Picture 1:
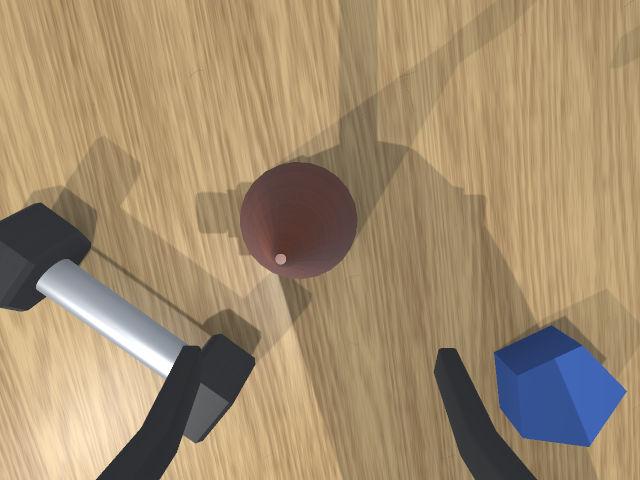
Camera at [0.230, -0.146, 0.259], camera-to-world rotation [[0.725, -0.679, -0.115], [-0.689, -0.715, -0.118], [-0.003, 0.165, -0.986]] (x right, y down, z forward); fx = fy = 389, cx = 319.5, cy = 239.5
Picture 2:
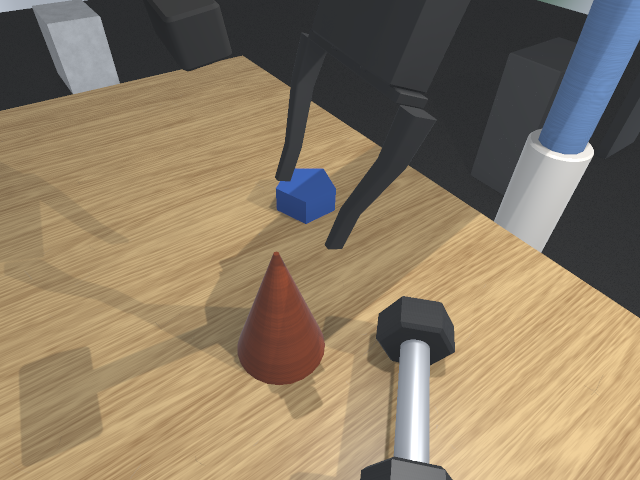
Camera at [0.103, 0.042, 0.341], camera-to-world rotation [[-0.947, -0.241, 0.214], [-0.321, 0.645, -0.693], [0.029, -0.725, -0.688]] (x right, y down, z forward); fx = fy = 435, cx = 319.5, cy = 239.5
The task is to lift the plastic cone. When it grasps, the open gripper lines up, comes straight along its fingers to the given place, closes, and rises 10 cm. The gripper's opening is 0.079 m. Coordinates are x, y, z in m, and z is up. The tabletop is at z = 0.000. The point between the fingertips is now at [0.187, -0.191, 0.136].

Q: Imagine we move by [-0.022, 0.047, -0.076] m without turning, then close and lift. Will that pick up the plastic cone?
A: No

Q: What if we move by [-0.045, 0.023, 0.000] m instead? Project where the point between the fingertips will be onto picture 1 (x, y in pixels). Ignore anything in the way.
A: [180, 398]

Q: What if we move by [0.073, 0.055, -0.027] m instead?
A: [359, 97]

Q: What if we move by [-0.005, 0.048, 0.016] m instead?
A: [190, 285]

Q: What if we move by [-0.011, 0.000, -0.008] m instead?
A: [296, 369]

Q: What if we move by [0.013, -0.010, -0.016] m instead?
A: [362, 335]

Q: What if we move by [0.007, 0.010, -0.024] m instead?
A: [314, 302]

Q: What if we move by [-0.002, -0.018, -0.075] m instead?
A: [340, 320]
